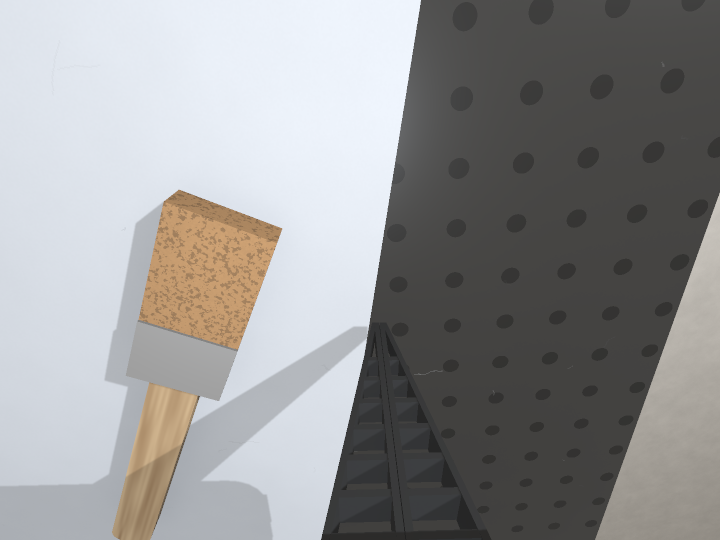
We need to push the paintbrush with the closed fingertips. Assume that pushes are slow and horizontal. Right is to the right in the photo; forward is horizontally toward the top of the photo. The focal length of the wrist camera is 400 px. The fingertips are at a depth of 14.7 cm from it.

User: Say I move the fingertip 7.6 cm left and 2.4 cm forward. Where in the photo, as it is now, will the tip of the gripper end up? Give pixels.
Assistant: (153, 274)

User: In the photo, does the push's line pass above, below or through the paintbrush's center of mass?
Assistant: Above it

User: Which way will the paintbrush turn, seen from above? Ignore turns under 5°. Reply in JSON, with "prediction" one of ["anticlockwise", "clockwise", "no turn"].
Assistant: {"prediction": "anticlockwise"}

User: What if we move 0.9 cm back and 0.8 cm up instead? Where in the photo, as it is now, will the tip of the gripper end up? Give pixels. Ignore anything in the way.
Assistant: (380, 360)

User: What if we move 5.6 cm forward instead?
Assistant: (383, 176)

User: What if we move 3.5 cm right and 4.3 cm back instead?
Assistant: (459, 411)

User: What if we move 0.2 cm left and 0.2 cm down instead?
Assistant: (372, 324)
